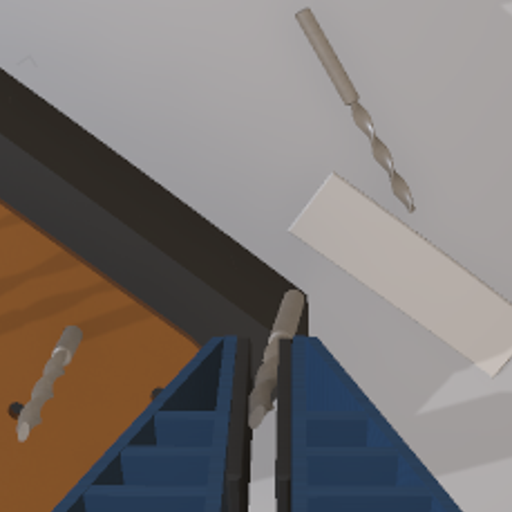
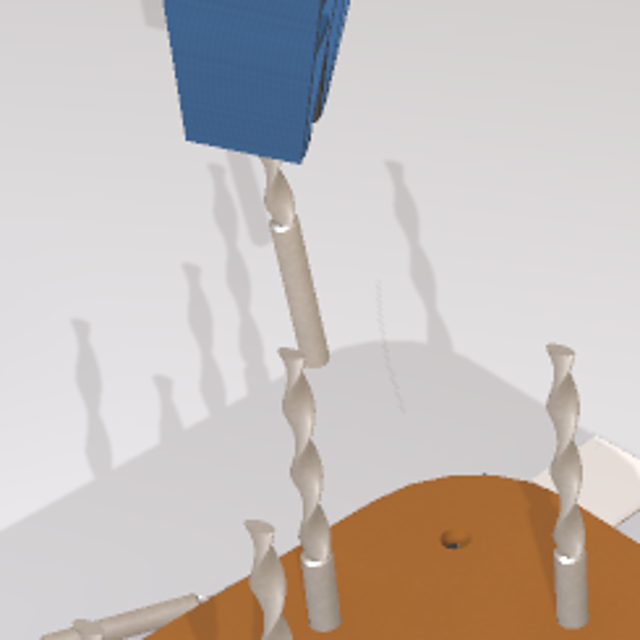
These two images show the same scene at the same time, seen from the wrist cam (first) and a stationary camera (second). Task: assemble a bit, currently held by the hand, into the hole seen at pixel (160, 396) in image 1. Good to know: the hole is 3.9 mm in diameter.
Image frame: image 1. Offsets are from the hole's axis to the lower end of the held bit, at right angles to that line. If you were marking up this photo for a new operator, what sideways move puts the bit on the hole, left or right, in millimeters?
Left, 21.3 mm
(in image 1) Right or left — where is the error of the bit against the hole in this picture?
Right
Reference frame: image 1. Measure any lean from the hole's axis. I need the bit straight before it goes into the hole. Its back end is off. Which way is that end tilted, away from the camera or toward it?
Toward the camera.
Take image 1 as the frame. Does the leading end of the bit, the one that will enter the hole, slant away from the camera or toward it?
away
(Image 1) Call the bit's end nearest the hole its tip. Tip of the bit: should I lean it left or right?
Left.
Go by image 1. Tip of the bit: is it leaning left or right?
Right.
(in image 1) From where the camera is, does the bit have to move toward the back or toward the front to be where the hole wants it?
back
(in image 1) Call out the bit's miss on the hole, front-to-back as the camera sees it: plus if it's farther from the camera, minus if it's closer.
-26.3 mm
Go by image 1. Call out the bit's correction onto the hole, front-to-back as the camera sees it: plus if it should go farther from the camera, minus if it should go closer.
+26.3 mm
